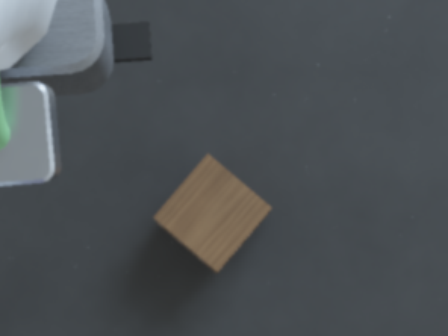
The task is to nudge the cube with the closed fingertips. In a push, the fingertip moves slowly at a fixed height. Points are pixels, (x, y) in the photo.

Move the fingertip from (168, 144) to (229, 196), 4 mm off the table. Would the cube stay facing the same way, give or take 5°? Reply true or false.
false
